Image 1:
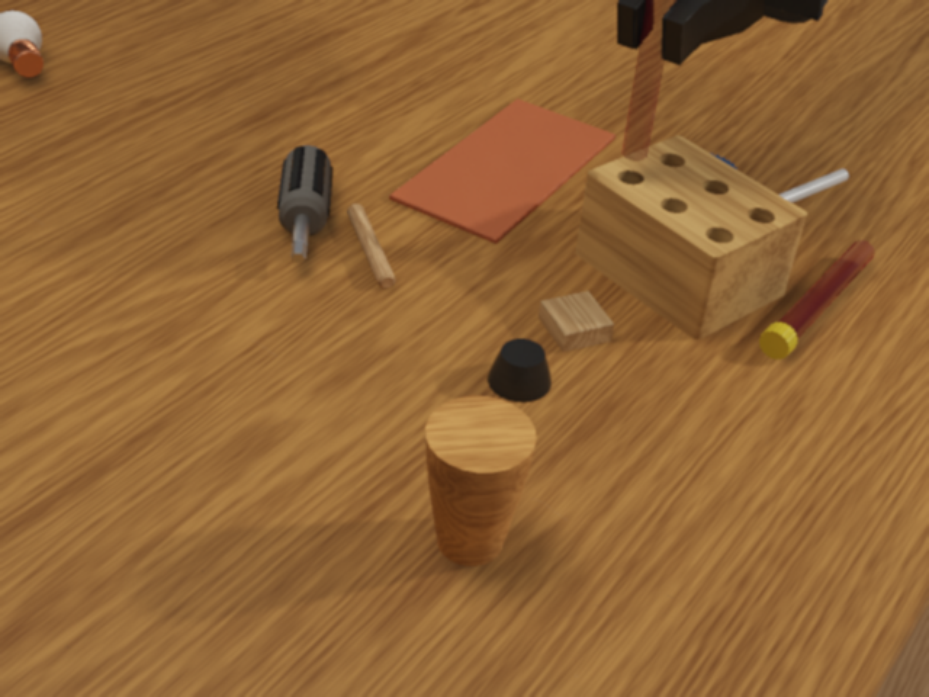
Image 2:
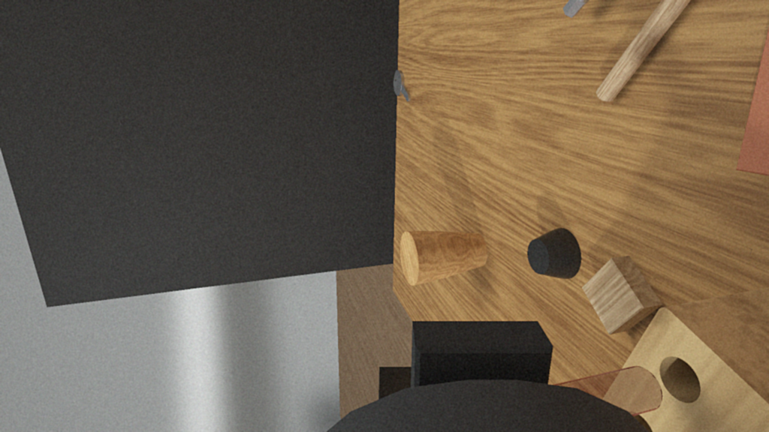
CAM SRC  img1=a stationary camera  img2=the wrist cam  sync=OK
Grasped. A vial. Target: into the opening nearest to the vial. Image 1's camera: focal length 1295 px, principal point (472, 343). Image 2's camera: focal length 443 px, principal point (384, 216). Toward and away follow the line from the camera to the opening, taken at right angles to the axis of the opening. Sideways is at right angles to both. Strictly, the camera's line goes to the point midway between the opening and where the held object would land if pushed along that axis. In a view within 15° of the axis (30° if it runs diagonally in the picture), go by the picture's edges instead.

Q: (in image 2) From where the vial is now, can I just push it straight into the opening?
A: Yes. It's lined up and straight, so slide it straight in.
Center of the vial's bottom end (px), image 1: (634, 154)
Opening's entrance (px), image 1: (630, 177)
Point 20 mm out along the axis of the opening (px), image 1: (636, 141)
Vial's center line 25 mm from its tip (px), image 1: (642, 109)
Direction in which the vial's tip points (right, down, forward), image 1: [-0.07, 0.77, 0.63]
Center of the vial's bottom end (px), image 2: (645, 387)
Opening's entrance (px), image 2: (679, 379)
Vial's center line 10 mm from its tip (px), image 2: (617, 394)
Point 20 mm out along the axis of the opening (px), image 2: (624, 392)
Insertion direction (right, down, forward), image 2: [0.96, -0.09, 0.28]
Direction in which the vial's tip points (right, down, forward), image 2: [0.96, -0.09, 0.28]
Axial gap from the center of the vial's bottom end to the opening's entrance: 12.7 mm
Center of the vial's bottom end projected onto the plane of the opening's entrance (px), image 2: (679, 378)
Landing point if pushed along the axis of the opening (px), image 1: (630, 177)
